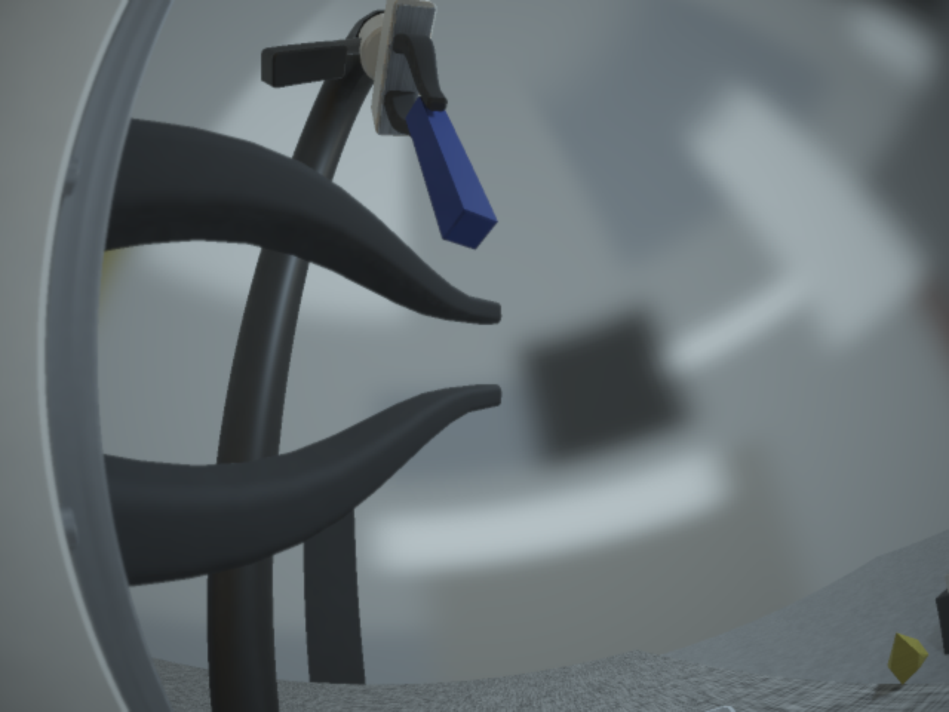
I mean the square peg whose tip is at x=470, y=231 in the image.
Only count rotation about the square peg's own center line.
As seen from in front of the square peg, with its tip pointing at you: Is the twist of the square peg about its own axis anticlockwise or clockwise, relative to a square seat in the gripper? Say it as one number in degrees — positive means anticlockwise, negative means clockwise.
-20

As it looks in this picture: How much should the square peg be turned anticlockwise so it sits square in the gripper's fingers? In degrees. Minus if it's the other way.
20
